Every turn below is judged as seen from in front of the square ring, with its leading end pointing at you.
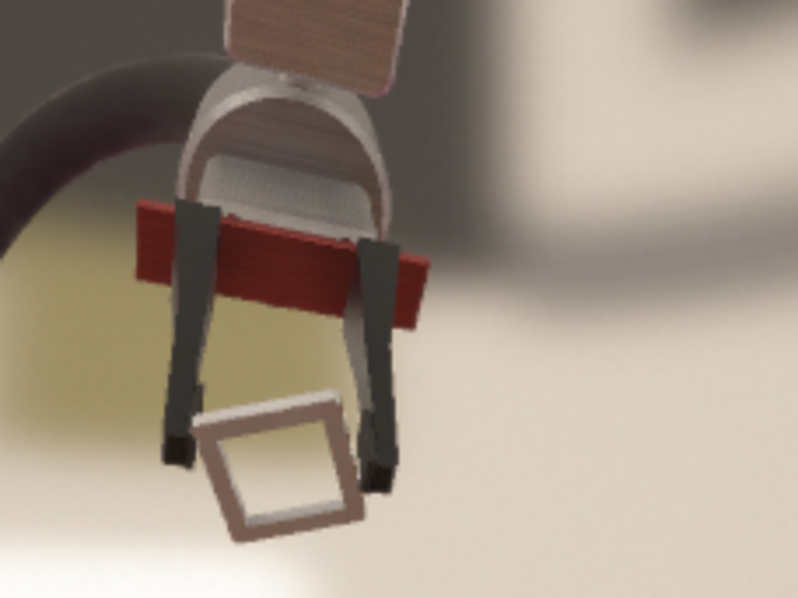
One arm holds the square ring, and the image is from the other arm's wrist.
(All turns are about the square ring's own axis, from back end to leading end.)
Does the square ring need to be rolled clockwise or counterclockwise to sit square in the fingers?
Clockwise
